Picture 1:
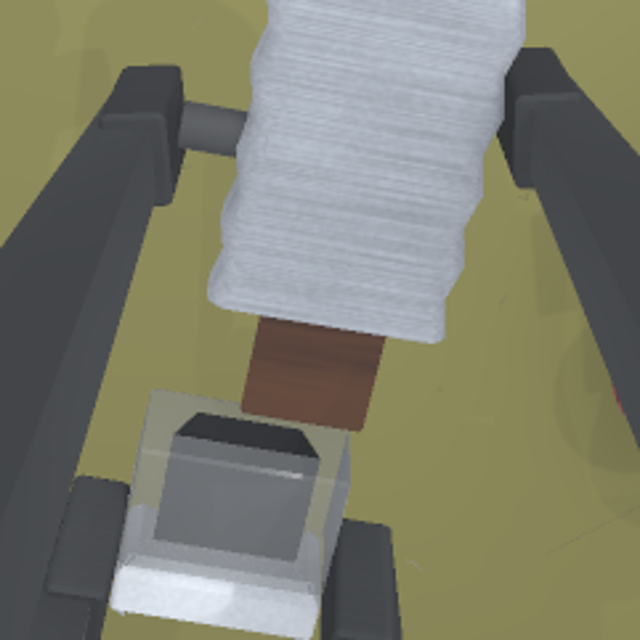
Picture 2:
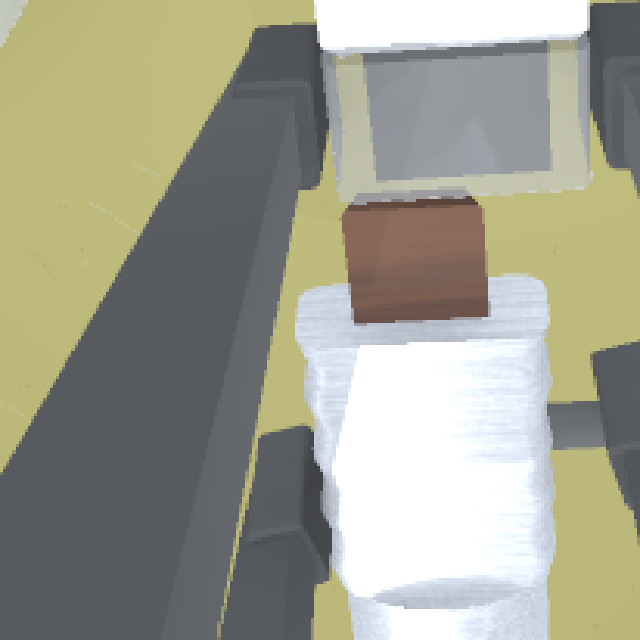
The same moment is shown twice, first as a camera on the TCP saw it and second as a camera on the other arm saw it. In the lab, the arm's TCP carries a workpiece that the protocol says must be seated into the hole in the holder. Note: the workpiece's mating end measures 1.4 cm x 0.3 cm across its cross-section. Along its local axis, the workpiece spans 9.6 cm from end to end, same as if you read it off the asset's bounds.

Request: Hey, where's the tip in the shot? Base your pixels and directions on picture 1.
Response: (300, 414)
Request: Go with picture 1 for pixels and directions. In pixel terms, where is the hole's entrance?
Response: (248, 433)
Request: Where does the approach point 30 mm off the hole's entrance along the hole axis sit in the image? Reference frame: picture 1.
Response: (299, 199)
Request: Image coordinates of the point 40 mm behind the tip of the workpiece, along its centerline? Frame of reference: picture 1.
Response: (375, 90)
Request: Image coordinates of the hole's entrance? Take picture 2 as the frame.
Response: (462, 161)
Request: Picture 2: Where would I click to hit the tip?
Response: (411, 199)
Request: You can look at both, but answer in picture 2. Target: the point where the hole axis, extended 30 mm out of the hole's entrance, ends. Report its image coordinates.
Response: (477, 384)
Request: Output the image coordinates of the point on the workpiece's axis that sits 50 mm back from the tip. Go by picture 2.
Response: (442, 538)
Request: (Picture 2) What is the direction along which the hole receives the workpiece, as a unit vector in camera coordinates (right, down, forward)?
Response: [-0.07, -0.87, -0.48]
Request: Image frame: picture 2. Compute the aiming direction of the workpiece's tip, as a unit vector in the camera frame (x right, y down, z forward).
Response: [-0.07, -0.87, -0.48]
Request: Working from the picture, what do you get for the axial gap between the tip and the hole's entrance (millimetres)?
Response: 4 mm
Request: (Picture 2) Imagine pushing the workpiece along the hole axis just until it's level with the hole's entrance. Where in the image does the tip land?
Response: (408, 167)
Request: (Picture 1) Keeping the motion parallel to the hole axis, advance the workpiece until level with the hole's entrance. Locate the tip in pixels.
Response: (294, 443)
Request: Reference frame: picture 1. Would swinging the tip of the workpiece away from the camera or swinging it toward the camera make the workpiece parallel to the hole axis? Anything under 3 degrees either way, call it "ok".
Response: ok
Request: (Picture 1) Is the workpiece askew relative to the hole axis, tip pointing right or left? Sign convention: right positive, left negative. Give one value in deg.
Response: 0
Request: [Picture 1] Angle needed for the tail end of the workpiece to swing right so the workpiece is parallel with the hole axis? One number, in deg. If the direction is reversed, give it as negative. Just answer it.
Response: 0
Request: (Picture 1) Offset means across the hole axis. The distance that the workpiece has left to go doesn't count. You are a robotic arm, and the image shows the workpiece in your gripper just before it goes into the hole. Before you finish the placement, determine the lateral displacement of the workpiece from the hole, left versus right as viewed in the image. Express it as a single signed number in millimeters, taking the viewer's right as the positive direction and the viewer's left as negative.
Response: +5 mm
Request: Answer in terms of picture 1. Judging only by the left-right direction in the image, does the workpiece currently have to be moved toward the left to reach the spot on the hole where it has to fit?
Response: Yes
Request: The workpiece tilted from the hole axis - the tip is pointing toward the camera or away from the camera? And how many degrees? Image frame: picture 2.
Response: 0 degrees
